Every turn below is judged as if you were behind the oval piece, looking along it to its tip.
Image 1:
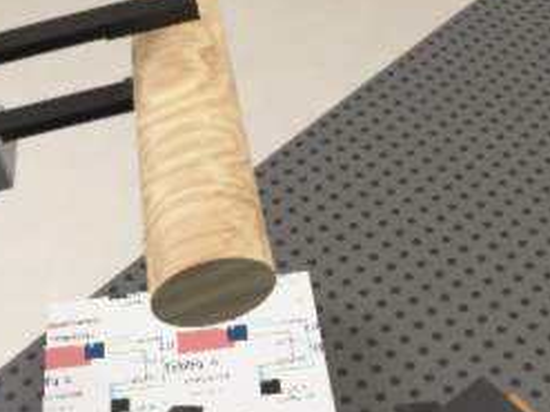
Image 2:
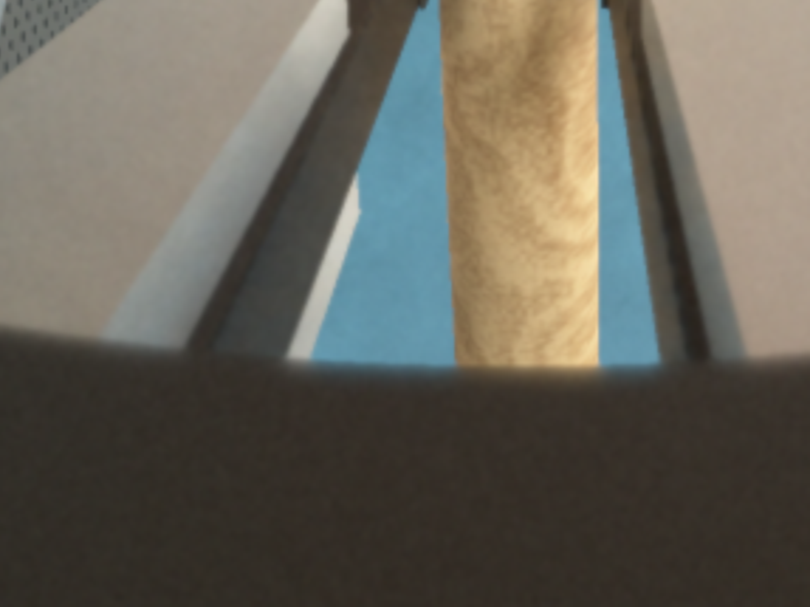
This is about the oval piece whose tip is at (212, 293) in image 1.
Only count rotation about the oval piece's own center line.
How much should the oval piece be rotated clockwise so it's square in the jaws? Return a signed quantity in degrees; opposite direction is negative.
-10
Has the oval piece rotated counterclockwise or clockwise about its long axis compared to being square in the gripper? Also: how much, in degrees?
Clockwise, 10°
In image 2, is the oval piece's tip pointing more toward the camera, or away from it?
Away
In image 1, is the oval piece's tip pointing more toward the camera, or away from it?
Toward
